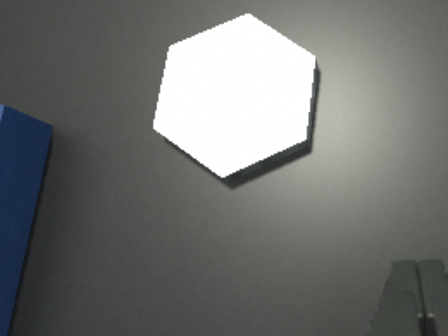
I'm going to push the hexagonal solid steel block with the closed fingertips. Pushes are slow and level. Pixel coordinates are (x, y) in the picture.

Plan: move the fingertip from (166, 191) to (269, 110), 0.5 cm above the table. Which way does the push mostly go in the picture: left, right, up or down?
right

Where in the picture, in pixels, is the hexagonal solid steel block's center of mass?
(239, 96)

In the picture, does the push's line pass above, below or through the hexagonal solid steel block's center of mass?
Below it

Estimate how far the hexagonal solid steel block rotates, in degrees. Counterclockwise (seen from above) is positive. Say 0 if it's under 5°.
36
